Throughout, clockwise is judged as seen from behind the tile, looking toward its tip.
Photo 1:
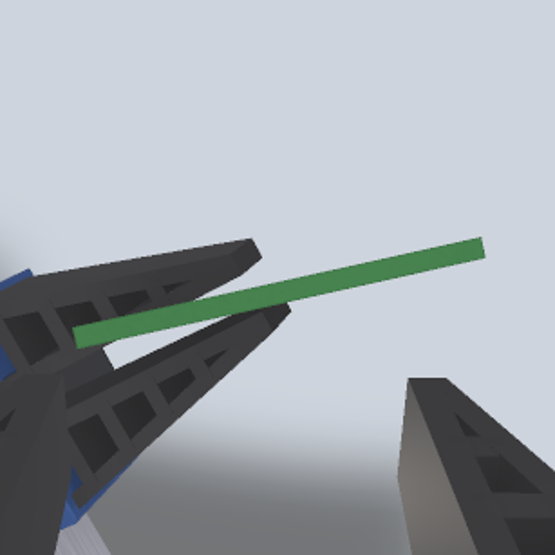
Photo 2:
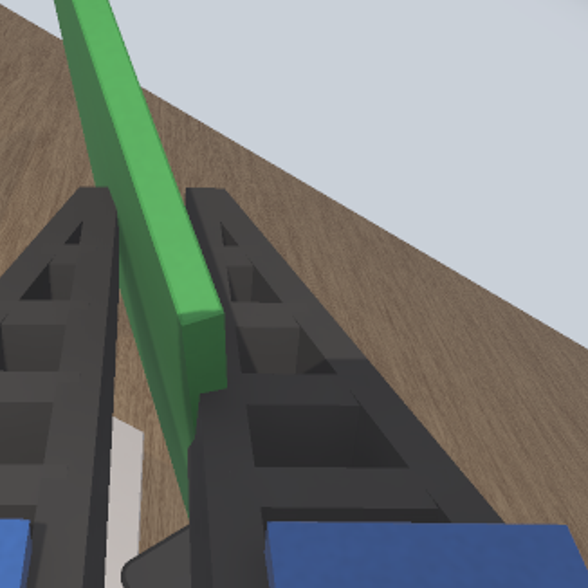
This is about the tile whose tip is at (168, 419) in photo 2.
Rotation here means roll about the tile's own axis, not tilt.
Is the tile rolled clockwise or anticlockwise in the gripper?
anticlockwise
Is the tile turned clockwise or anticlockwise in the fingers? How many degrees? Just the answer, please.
anticlockwise, 17 degrees
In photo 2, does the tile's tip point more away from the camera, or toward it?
away
